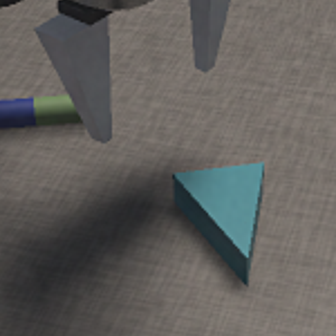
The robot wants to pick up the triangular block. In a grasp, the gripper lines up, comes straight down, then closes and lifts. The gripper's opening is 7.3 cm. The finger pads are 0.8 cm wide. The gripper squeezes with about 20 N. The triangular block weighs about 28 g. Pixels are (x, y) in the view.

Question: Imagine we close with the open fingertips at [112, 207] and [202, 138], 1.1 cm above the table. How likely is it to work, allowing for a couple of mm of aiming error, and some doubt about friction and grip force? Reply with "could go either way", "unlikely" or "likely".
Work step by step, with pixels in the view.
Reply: Way in: clear.
Between the pads: nothing. They close 0.9 cm to the side of it.
Answer: unlikely
